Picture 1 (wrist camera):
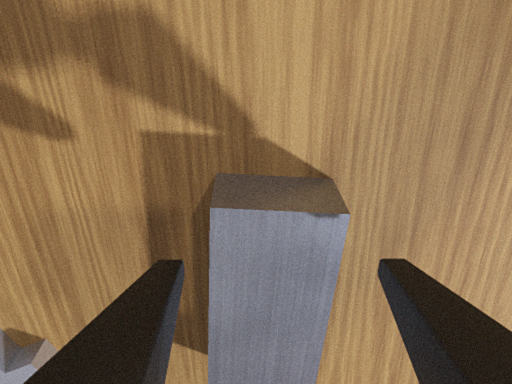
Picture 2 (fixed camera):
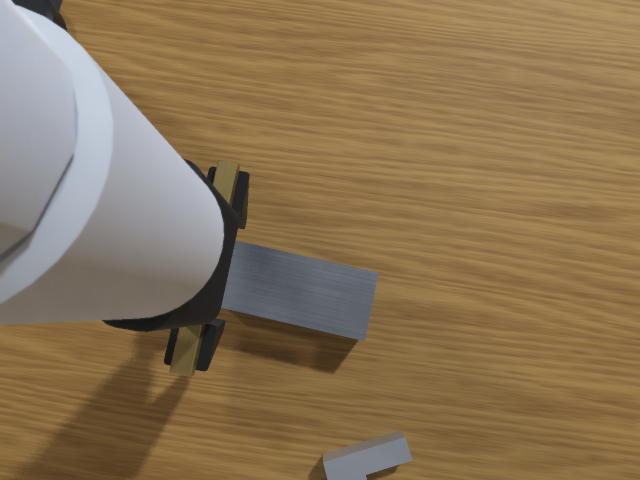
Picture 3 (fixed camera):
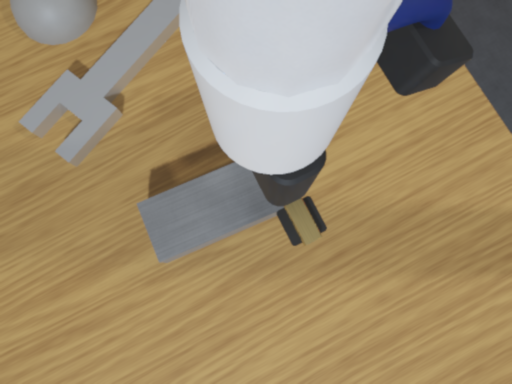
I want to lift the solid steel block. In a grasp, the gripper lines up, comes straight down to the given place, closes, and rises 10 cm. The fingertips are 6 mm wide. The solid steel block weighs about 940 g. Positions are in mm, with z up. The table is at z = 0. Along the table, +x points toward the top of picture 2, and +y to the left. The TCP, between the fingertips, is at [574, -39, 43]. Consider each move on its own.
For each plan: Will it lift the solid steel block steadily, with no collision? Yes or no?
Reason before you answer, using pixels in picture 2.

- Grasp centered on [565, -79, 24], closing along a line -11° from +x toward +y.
Open fingertips: [288, 332] and [305, 248]
Their height above the table: 24 mm
Way in: clear.
The fingers overlap it by 3 mm from their tips.
Width at the pads: 44 mm
Once gripped, the pads press on it head-on.
Weight: about 940 g
Center of mass: [297, 290], 0 mm horizontally from the middle of where it's gripped
The pads can hold that.
Answer: Yes

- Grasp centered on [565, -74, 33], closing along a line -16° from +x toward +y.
Open fingertips: [275, 332] and [300, 246]
Their height above the table: 33 mm
Way in: clear.
Between the pads: nothing. They close 6 mm short of it.
Answer: No

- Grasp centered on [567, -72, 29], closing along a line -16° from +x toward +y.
Open fingertips: [272, 329] and [297, 245]
Their height above the table: 29 mm
Way in: clear.
Between the pads: nothing. They close 2 mm short of it.
Answer: No

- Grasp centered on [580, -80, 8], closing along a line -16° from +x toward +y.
Open fingertips: [289, 308] and [311, 232]
Their height above the table: 8 mm
Way in: a finger hits the solid steel block at [283, 307].
Answer: No

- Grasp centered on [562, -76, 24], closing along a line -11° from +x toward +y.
Open fingertips: [283, 337] and [301, 252]
Their height above the table: 24 mm
Way in: clear.
The fingers overlap it by 4 mm from their tips.
Width at the pads: 44 mm
Once gripped, the pads press on it head-on.
Weight: about 940 g
Center of mass: [297, 290], 2 mm horizontally from the middle of where it's gripped
The pads can hold that.
Answer: Yes

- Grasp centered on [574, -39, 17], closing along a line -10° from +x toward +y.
Open fingertips: [230, 318] and [247, 236]
Their height above the table: 17 mm
Way in: clear.
The fingers overlap it by 10 mm from their tips.
Width at the pads: 44 mm
Once gripped, the pads press on it head-on.
Weight: about 940 g
Center of mass: [297, 290], 41 mm horizontally from the middle of where it's gripped
That's more twist than the pads can resist.
Answer: No
